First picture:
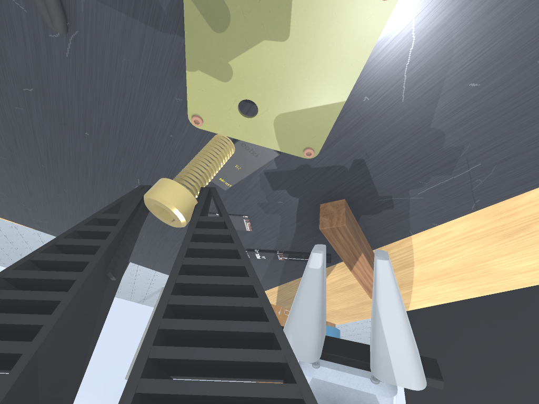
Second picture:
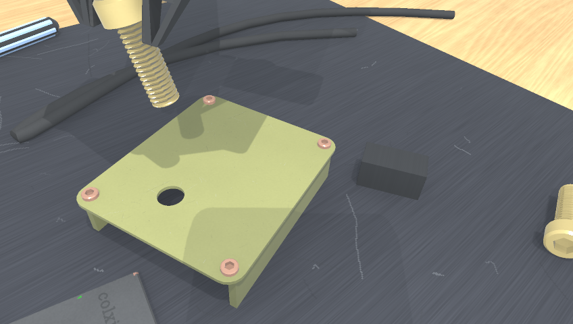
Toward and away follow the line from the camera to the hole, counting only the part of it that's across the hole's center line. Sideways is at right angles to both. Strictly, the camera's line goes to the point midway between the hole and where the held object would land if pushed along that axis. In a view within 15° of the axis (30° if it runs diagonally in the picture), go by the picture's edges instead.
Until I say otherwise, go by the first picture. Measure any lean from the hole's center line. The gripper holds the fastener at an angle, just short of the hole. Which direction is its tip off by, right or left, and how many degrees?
Right, 15 degrees
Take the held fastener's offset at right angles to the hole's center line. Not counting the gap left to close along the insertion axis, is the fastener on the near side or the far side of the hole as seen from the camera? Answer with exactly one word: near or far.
near
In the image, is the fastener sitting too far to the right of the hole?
No
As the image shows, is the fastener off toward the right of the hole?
No
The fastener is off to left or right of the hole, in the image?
Left
